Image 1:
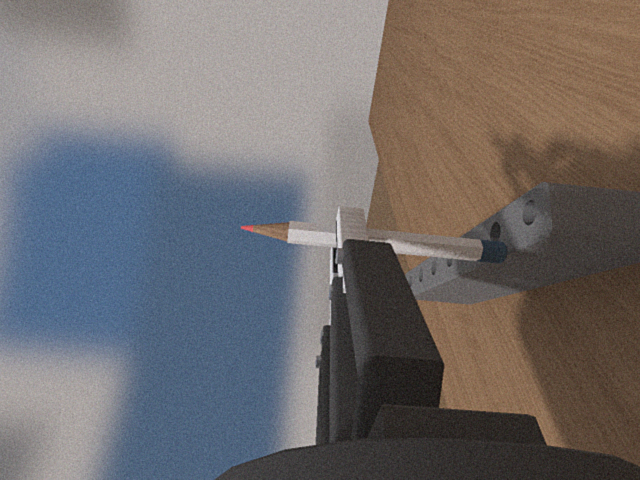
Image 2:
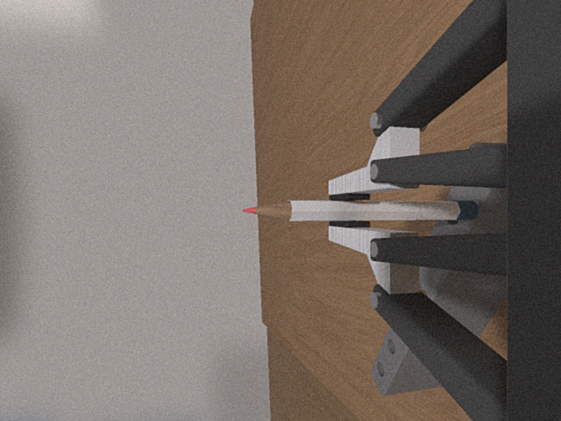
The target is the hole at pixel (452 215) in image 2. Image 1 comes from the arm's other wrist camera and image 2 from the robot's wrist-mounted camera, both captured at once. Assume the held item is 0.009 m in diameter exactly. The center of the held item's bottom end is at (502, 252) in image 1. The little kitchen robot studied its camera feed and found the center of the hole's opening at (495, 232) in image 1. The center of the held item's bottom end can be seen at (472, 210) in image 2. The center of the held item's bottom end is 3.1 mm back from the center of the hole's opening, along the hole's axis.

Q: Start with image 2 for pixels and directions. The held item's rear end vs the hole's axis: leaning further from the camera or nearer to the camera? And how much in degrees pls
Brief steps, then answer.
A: Leading end at (472, 210)
50 mm back along its center line: (373, 210)
If it were straight, that would be at (372, 212)
The difference has a component of 1.0 px nearer to the camera
At about 1.17 px/mm, that's 1.0 / 1.17 = 0.9 mm
Its rear end leans asin(0.9 / 50) = 1° that way, so its leading end points further from the camera
Final answer: nearer, 1 degree
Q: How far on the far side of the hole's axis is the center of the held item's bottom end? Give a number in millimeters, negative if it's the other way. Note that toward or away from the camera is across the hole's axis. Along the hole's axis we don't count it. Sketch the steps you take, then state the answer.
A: Image 2: leading end at (472, 210), hole at (452, 215)
Image 1: leading end at (502, 252), hole at (495, 232)
Let g be the gap along the axis, d the offset away from image 2's camera, and s the offset downward in image 2
s ≈ -2.4 mm
In image 2 it looks -8.4 mm out along the axis: 0.77 g + 0.64 d + 0.01 s = -8.4
In image 1 it looks 7.9 mm across the axis (down is positive): -0.58 d + 0.81 s = 7.9
Solving: g = 3.2 mm, d = -17.0 mm
Final answer: -17.0
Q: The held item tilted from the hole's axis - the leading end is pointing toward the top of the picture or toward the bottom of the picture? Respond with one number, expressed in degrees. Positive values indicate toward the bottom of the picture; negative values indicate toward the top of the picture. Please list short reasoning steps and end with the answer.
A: Leading end at (472, 210)
50 mm back along its center line: (373, 210)
If it were straight, that would be at (372, 212)
The difference has a component of 2.0 px toward the top of the picture
At about 2.37 px/mm, that's 2.0 / 2.37 = 0.8 mm
Its rear end leans asin(0.8 / 50) = 1° that way, so its leading end points toward the bottom of the picture
Final answer: 1
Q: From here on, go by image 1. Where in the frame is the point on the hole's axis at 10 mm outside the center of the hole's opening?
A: (473, 230)
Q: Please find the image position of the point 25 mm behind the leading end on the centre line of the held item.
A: (442, 246)
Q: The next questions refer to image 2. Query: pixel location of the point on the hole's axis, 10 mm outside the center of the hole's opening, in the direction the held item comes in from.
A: (435, 216)
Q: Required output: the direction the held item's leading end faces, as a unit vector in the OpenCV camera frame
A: [0.97, 0.00, 0.25]
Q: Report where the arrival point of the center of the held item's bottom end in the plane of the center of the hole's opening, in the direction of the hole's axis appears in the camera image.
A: (478, 210)
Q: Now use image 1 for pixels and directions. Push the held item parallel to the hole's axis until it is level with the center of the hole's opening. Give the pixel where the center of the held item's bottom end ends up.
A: (510, 253)
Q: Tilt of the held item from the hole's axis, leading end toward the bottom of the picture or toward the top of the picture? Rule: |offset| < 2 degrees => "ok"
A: ok
